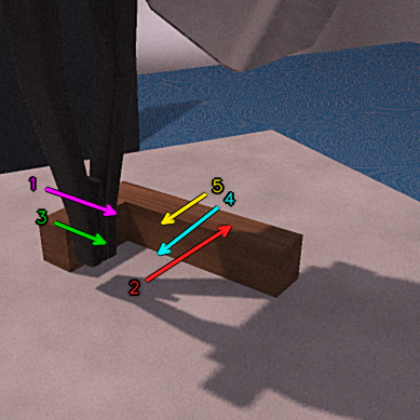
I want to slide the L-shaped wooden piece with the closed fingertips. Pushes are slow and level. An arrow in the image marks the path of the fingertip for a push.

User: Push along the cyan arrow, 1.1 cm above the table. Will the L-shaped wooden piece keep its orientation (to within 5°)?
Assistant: No.
